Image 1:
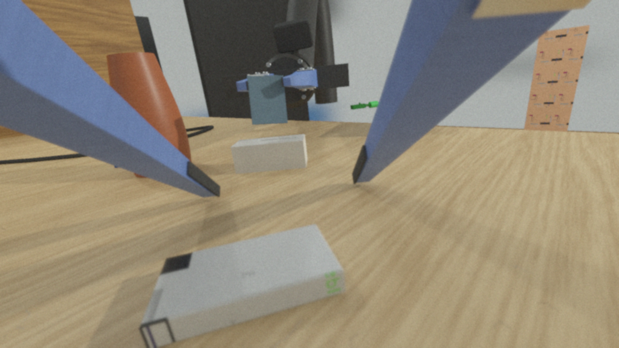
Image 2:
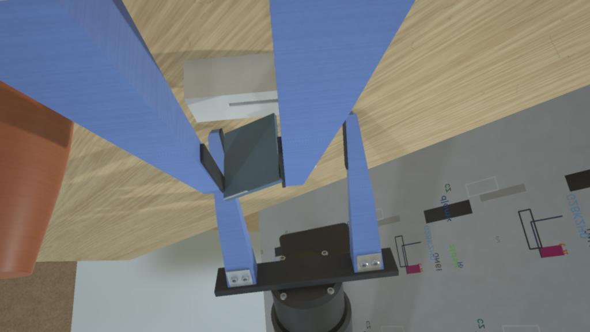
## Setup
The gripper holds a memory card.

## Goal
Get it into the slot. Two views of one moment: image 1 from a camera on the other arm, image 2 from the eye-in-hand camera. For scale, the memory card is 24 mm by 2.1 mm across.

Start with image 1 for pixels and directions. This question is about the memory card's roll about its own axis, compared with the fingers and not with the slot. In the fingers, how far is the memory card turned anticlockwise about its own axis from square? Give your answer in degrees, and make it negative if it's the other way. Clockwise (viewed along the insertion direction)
25

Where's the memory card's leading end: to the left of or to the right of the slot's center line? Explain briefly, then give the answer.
Leading end at [270, 123], slot at [277, 138]
Gap along the axis ≈ 10.4 mm
Pushed straight in, it lands at [272, 139]
Its miss has a component of 5.1 px to the left
Scale that way ≈ 1.47 px/mm
Offset = 5.1 / 1.47 = 3.5 mm
Final answer: Left

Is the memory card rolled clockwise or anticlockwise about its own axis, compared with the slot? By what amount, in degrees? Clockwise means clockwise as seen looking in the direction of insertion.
Anticlockwise, 25 degrees

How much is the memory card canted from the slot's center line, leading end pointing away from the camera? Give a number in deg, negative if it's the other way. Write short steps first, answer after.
If it were straight, the memory card would be seen about 82° from end-on
It's seen about 96° from end-on
Its rear end leans 96 - 82 = 14° further from the camera, so its leading end points nearer to the camera
Final answer: -14

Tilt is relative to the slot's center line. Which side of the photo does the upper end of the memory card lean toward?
The right.

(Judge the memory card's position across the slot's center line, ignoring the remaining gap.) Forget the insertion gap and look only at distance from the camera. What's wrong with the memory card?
Too far from the camera.

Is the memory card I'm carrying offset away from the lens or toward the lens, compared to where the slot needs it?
It's offset away from the lens.
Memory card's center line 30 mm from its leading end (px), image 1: [265, 78]
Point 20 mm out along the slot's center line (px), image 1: [273, 109]
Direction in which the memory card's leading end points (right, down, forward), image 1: [0.09, 0.99, 0.09]
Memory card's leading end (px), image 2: [249, 124]
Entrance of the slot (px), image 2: [257, 102]
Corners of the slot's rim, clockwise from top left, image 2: [227, 103], [286, 98], [286, 101], [229, 106]
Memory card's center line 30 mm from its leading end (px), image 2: [252, 186]
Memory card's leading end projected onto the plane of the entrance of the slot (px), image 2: [248, 102]
